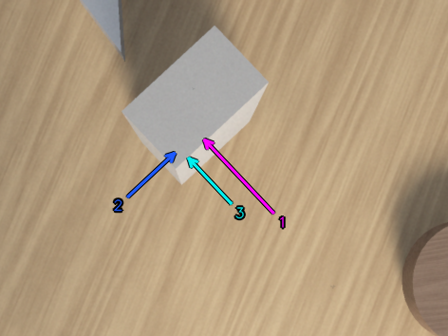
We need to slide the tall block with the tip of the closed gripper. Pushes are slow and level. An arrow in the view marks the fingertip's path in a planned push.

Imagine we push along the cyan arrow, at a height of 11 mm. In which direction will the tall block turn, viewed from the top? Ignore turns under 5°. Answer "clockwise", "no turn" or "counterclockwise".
clockwise
